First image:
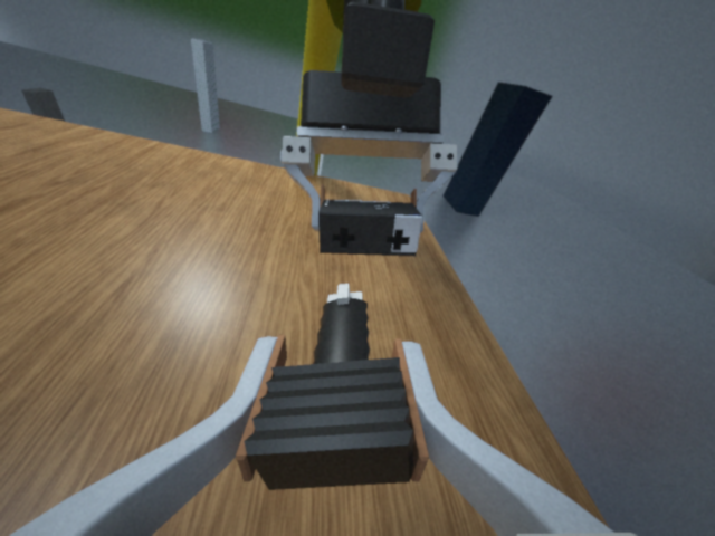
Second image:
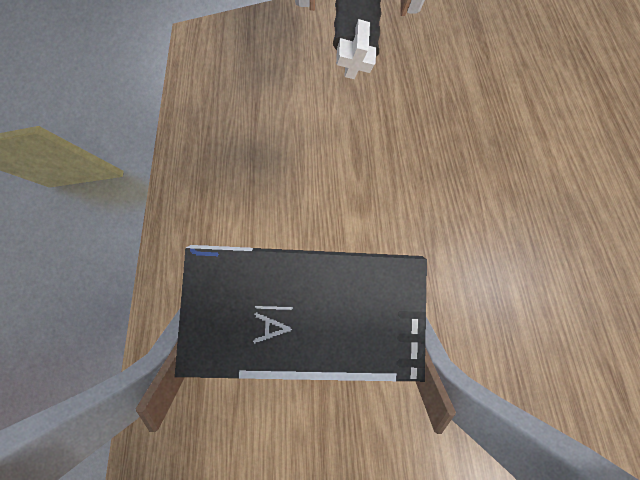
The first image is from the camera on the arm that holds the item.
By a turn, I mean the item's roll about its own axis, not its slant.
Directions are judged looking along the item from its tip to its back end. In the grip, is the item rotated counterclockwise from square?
No

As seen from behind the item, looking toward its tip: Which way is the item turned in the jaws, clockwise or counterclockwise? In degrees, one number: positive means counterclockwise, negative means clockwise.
10.6

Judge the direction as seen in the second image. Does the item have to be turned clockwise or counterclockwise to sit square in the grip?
Counterclockwise
